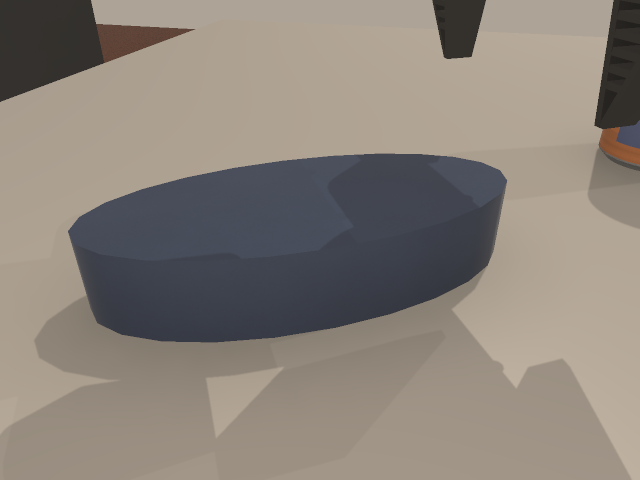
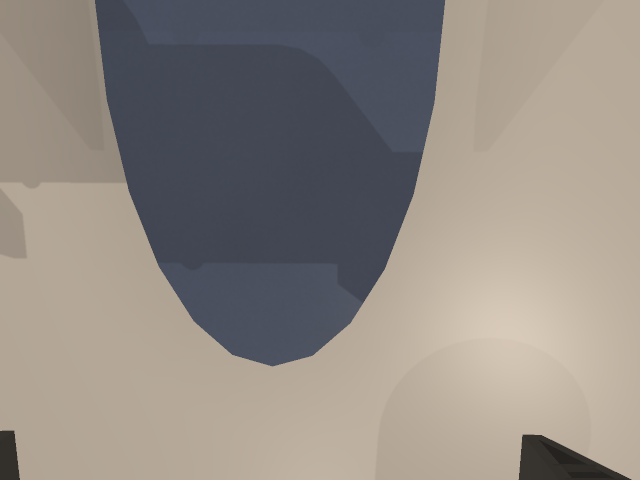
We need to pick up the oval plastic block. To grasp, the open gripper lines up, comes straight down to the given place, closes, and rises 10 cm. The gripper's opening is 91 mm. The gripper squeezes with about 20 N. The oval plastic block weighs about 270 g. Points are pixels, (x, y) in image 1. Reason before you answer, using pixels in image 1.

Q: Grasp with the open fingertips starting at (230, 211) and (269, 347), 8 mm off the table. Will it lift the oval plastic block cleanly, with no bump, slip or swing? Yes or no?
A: Way in: clear.
The fingers overlap it by 24 mm from their tips.
Width at the pads: 69 mm
Once gripped, the pads press on it head-on.
Weight: about 270 g
Center of mass: (306, 235), 24 mm horizontally from the middle of where it's gripped
The pads can hold that.
Answer: Yes
